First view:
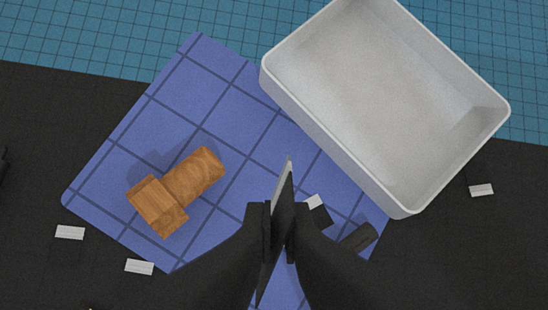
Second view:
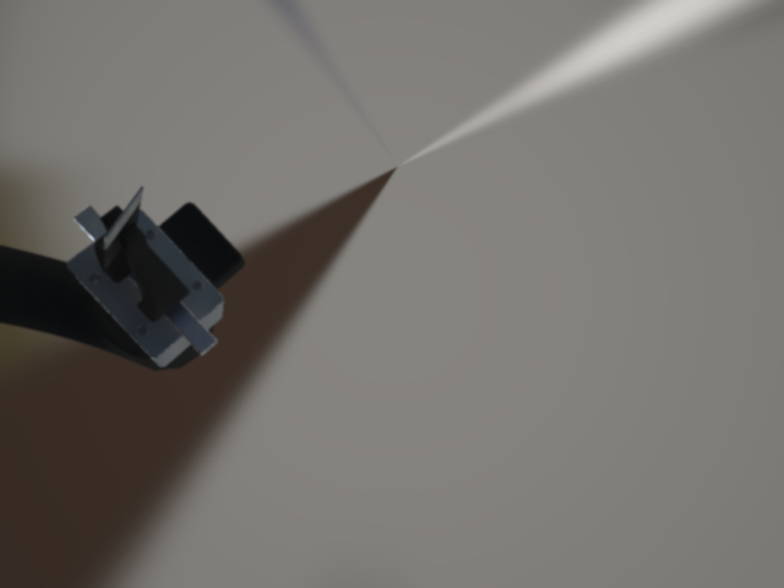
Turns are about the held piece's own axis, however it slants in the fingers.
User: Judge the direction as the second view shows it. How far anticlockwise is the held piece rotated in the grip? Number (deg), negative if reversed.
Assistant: 19
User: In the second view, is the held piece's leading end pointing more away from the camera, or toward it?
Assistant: Toward
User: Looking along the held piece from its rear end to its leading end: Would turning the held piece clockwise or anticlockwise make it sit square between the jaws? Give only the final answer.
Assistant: Anticlockwise
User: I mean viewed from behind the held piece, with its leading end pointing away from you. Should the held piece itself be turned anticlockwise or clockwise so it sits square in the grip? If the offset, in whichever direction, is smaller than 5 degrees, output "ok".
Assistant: Anticlockwise
